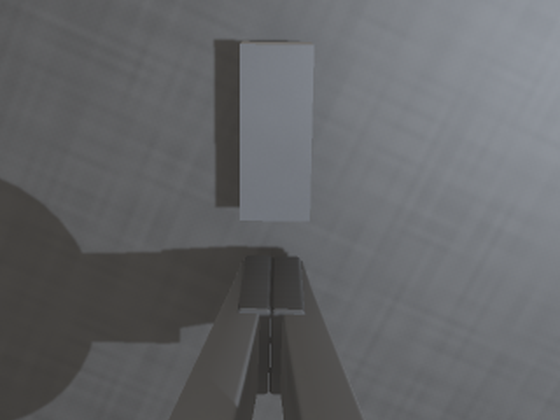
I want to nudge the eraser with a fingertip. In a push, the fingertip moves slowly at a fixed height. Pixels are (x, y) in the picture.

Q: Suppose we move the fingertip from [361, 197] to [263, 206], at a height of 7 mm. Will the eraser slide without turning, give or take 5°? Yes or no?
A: No
